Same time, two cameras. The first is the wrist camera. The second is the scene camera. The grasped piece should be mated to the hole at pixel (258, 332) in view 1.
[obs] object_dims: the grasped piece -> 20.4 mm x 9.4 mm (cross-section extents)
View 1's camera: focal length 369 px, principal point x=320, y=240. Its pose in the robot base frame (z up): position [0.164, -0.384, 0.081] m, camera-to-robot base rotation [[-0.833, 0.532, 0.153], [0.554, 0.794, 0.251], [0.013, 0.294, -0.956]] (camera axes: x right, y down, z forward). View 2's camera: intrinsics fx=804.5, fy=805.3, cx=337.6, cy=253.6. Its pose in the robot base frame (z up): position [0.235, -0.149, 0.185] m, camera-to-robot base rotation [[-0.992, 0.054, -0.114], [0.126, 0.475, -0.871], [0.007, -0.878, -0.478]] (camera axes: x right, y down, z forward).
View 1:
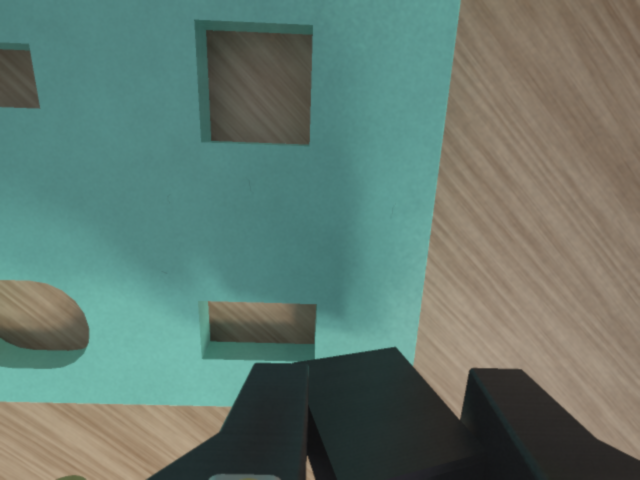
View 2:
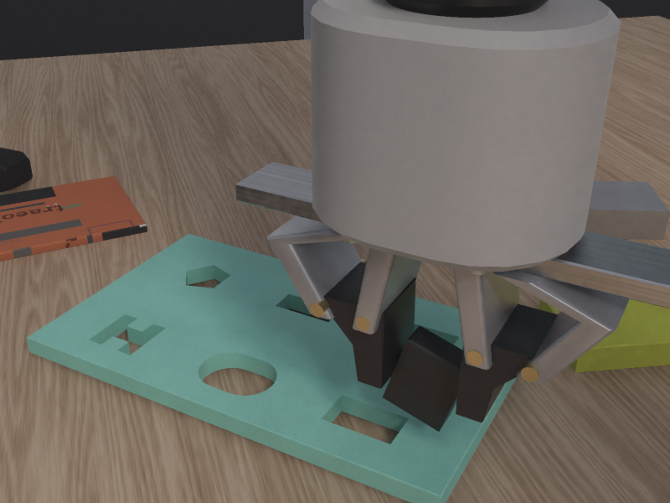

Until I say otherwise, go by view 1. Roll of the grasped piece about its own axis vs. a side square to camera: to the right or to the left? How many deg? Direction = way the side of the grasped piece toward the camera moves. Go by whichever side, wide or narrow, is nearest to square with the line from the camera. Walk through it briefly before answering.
Across its leading end, its midline runs from x=294, y=381 to x=388, y=365
Square to the camera, that would run from x=299, y=401 to x=385, y=346
So it's rolled about 28° to the right
Answer: 28° right
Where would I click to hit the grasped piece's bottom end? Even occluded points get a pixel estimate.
x=343, y=373
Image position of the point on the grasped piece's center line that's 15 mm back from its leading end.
x=378, y=434
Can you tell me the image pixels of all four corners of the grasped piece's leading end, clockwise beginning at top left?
x=294, y=363, x=390, y=348, x=386, y=382, x=294, y=400
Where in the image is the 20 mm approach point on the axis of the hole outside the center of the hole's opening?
x=240, y=395
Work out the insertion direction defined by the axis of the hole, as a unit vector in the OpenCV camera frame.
[-0.01, -0.29, 0.96]
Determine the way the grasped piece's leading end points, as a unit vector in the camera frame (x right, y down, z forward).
[-0.30, -0.29, 0.91]
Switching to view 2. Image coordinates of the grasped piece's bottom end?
x=415, y=407
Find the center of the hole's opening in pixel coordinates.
x=365, y=418
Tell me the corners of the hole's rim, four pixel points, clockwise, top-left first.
x=341, y=395, x=408, y=418, x=390, y=444, x=321, y=419
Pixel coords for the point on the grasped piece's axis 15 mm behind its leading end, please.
x=431, y=374
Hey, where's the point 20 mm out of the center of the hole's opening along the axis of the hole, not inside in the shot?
x=366, y=370
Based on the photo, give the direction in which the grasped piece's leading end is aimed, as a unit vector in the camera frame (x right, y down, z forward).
[-0.26, 0.77, 0.58]
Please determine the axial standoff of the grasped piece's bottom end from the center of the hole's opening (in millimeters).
12.5
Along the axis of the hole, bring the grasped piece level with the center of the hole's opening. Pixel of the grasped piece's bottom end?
x=413, y=437
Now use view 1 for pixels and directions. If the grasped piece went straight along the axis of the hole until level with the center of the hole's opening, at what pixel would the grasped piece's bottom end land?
x=339, y=337
